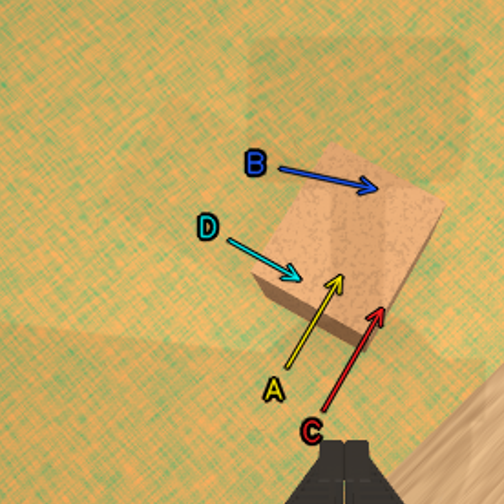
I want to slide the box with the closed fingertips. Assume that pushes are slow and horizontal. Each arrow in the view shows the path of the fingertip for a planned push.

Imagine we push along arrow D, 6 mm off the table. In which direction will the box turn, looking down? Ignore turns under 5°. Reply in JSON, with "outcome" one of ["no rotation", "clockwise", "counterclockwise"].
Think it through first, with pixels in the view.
The push goes from [229, 240] to [298, 279].
In the view, it goes mostly right.
The center of mass is at [349, 253]. Projected to the push's height, it's at [348, 264].
The push's line passes below the center of mass.
Pushing right, below the center of mass, turns it counterclockwise.
Answer: {"outcome": "counterclockwise"}
